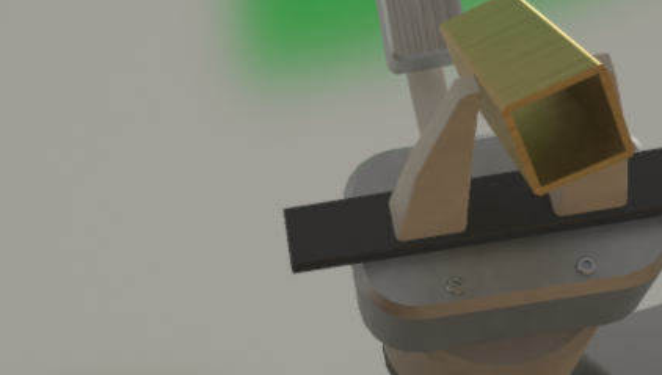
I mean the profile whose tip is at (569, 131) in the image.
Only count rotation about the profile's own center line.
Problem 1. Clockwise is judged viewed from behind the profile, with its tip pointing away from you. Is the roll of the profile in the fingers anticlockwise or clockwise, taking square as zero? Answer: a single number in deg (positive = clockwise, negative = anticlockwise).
16
